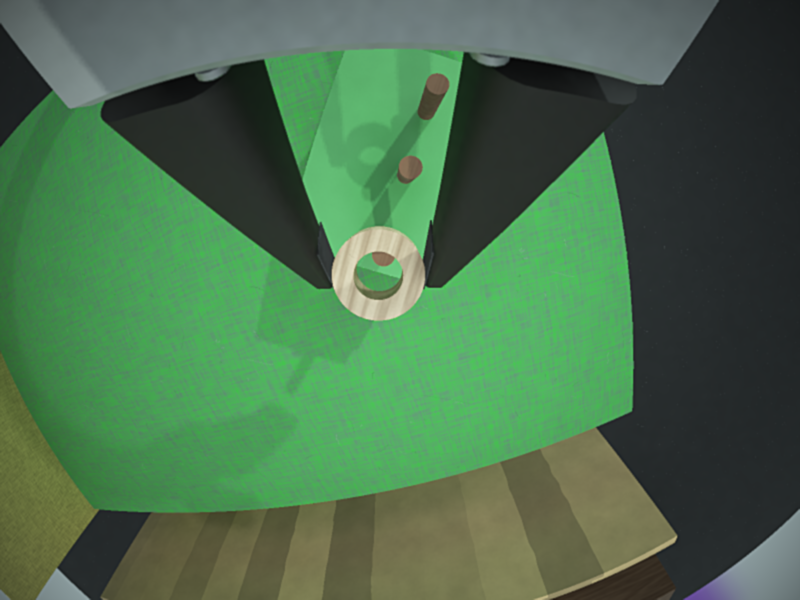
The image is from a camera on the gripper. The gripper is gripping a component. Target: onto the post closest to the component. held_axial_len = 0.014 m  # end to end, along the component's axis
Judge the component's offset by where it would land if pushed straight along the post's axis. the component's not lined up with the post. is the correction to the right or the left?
to the right
